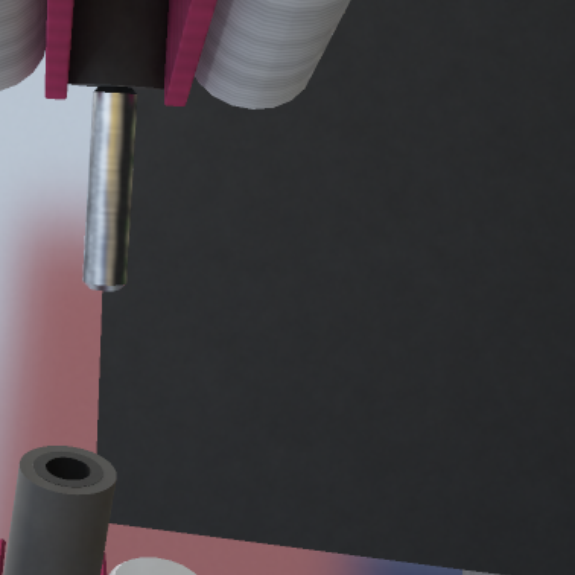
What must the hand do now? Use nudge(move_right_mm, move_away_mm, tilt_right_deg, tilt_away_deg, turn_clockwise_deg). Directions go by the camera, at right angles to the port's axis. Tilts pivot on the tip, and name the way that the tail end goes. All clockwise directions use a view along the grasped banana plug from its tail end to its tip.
nudge(-0.8, 6.2, 6, -8, 0)
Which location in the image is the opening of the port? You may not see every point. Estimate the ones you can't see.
(68, 468)
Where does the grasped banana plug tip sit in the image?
(104, 288)
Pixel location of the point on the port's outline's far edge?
(69, 458)
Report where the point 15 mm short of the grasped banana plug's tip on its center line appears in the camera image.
(113, 120)
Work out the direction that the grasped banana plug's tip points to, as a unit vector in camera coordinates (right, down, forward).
[-0.06, 1.00, 0.06]
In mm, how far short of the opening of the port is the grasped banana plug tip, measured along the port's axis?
21.1 mm
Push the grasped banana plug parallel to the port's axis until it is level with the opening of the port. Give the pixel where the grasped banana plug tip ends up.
(71, 501)
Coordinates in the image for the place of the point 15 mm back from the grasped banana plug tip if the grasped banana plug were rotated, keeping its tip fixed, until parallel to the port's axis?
(129, 124)
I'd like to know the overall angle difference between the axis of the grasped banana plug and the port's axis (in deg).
9.6
